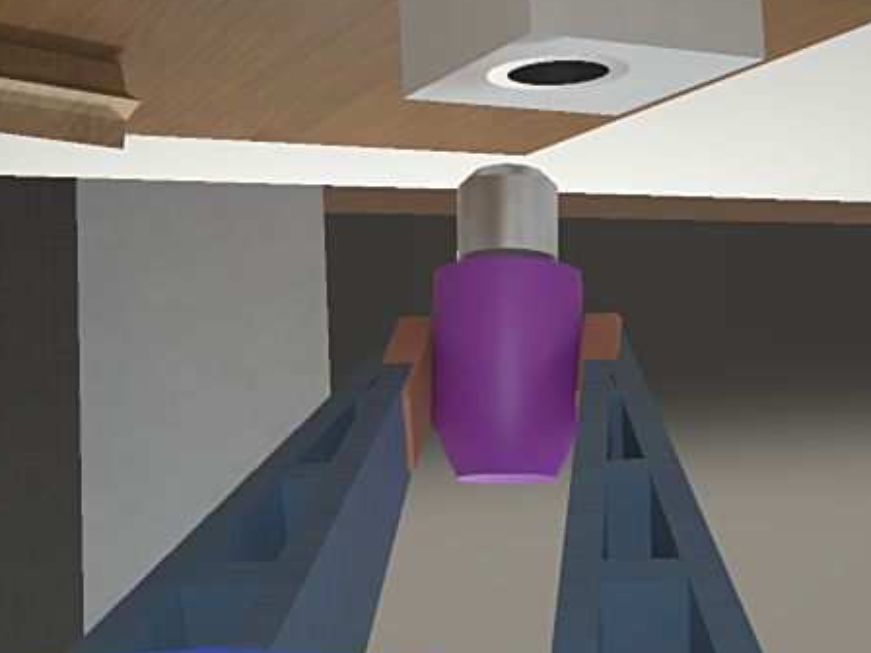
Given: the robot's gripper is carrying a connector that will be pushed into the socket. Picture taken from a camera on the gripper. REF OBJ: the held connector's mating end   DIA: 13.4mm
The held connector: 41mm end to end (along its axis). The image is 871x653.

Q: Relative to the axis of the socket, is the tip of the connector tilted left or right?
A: Right
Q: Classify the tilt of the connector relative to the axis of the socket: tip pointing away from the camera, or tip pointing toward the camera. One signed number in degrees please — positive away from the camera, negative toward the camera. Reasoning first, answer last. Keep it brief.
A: If it were straight, the connector would be seen about 80° from end-on
It's seen about 72° from end-on
Its tail end leans 80 - 72 = 8° toward the camera, so its tip points away from the camera
Answer: +8
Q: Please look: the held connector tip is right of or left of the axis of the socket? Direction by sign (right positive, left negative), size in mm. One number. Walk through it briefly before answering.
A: Tip at [508, 174], socket at [558, 73]
Gap along the axis ≈ 12.8 mm
Pushed straight in, it lands at [503, 81]
Its miss has a component of 55.3 px left
Scale that way ≈ 7.44 px/mm
Offset = 55.3 / 7.44 = 7.4 mm
Answer: -7.4
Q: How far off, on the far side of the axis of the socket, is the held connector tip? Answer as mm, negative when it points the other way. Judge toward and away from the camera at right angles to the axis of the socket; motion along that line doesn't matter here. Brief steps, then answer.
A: Tip at [508, 174], socket at [558, 73]
Gap along the axis ≈ 12.8 mm
Pushed straight in, it lands at [503, 81]
Its miss has a component of 5.6 px away from the camera
Scale that way ≈ 1.79 px/mm
Offset = 5.6 / 1.79 = 3.1 mm
Answer: +3.1
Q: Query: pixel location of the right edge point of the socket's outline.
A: [609, 70]
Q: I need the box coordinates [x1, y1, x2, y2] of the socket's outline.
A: [507, 59, 609, 85]
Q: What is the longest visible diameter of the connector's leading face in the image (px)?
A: 69
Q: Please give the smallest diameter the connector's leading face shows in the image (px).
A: 21
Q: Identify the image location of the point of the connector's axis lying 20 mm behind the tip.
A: [507, 320]
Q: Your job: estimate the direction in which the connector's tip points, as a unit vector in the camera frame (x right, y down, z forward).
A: [-0.01, -0.97, 0.25]
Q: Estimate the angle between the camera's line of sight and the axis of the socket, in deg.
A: 76
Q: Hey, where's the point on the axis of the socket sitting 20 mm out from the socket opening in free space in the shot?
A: [566, 221]
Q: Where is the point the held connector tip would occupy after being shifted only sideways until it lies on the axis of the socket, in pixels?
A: [563, 167]
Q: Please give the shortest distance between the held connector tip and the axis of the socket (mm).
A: 8.1
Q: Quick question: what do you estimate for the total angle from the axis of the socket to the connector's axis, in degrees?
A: 8
